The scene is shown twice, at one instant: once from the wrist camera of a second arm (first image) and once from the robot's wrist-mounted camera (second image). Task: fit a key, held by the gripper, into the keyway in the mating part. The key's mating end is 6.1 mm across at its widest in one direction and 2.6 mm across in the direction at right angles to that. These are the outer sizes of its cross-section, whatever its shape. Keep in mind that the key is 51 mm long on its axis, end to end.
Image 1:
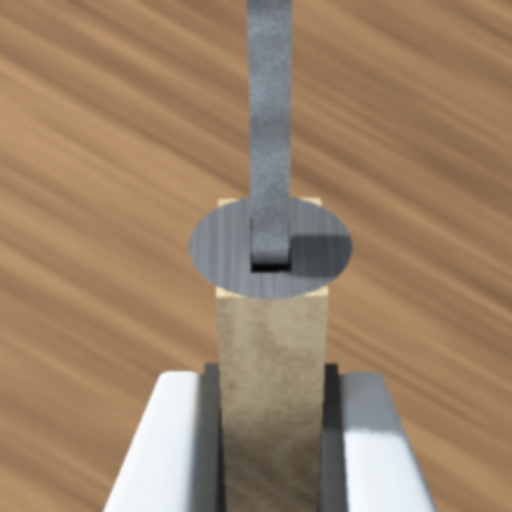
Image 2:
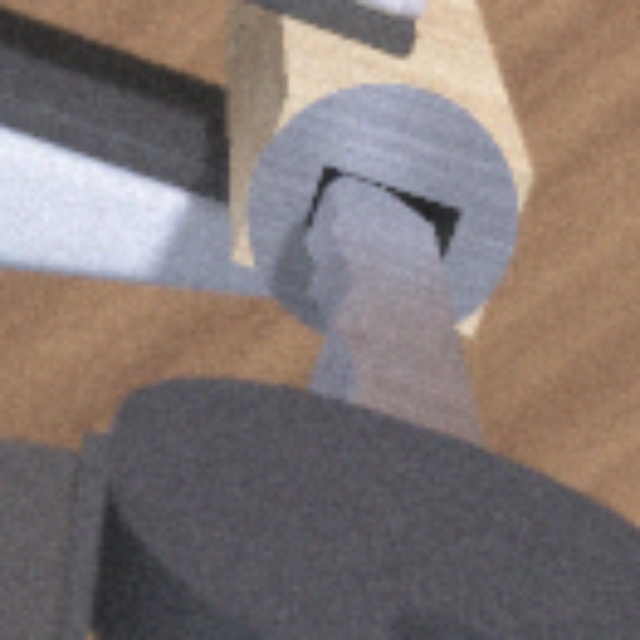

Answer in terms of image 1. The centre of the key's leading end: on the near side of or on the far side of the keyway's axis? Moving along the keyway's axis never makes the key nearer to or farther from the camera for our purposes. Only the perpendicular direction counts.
near side

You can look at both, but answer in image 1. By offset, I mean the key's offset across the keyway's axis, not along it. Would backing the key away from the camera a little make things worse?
No

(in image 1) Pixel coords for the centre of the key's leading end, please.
(270, 255)

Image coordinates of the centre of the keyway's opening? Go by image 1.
(270, 245)

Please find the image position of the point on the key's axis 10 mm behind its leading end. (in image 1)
(270, 135)

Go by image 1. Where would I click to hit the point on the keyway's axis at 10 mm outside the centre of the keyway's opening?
(270, 126)

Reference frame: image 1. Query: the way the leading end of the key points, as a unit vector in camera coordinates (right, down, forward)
[0.00, 0.66, 0.75]

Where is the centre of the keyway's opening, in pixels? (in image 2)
(382, 218)

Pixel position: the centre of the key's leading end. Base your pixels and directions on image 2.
(353, 208)

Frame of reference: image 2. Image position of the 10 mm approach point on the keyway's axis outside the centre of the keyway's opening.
(396, 295)

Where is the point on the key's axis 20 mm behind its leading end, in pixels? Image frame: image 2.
(380, 374)

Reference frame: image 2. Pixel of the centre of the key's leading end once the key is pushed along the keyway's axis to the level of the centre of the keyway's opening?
(353, 207)

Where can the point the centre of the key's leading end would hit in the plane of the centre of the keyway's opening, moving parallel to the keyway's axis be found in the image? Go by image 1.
(270, 257)
